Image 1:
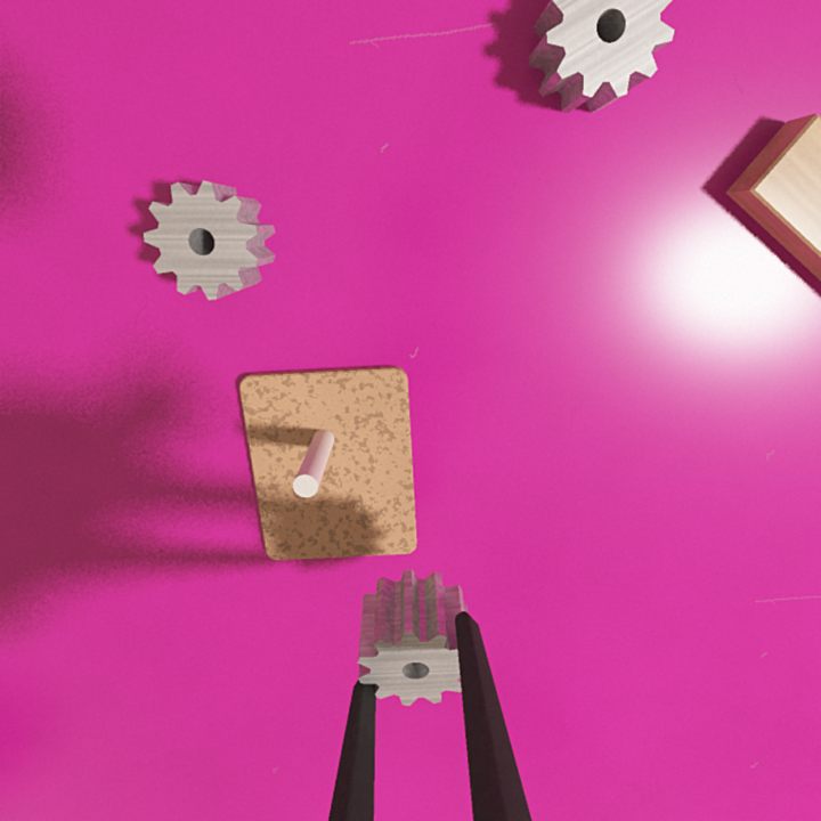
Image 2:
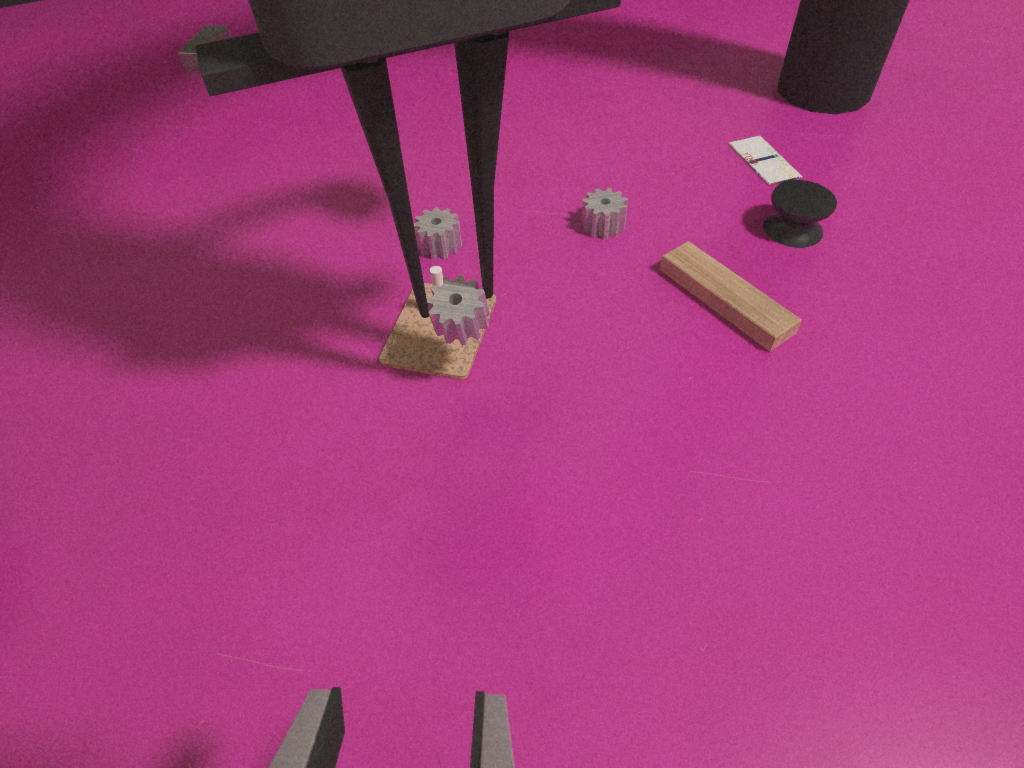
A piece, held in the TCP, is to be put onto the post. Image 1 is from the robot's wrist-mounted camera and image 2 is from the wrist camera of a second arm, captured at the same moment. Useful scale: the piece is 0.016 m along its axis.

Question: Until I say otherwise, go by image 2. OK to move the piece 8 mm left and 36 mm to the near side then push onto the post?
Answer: No. That move goes the wrong way. Swing the piece's back end 5° right and 10° to the far side, pivoting on its leading end. Shift the piece 8 mm left and 36 mm to the far side. Then push it straight on.
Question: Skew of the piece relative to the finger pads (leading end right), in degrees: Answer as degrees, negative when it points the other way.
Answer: 7
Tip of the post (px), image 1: [305, 486]
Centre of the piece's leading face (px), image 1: [414, 606]
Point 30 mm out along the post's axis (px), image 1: [271, 572]
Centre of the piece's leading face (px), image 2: [461, 320]
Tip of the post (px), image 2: [435, 269]
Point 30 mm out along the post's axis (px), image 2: [426, 214]
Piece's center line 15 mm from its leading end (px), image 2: [455, 300]
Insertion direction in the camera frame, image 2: [0.04, 0.62, 0.78]
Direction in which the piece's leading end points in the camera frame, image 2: [0.09, 0.46, 0.88]
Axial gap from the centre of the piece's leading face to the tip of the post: 2 mm
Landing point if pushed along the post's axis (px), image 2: [462, 325]
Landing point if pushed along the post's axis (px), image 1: [414, 599]
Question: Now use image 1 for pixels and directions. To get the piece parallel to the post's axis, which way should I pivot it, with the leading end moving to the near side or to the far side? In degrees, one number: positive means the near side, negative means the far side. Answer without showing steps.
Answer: -11
